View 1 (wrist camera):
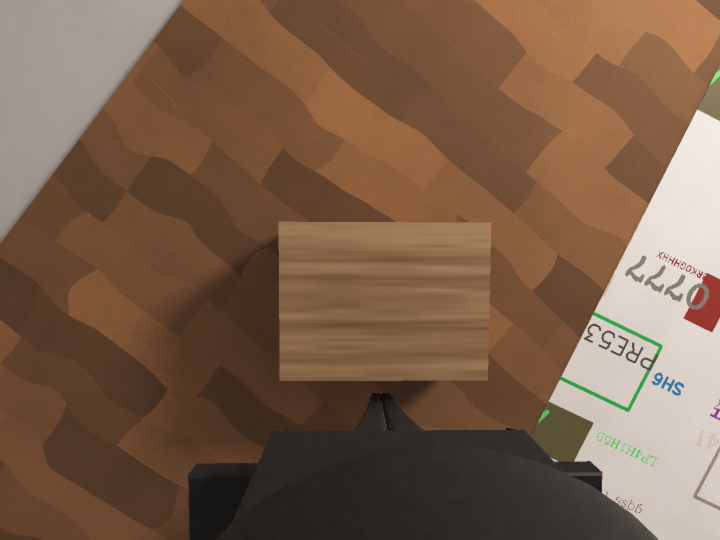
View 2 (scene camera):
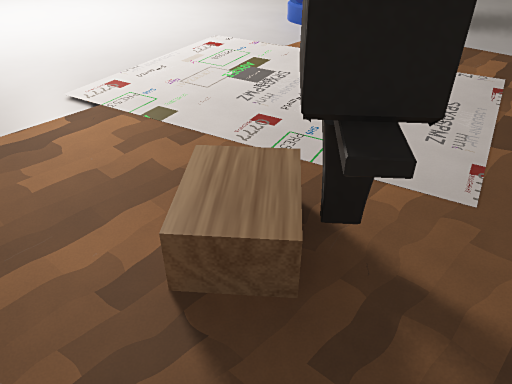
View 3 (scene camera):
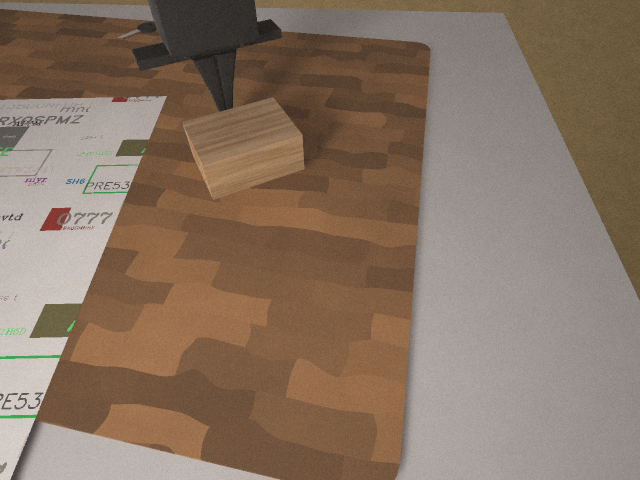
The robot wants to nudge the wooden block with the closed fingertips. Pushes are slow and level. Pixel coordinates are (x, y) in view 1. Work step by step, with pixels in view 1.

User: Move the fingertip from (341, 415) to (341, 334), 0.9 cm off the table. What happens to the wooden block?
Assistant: Center of mass: (381, 296)
Looking along the push, its line passes 1.4 cm left of the center of mass.
Pushing on the left turns it clockwise.
Answer: It slides, and turns clockwise by about 15° (seen from above).
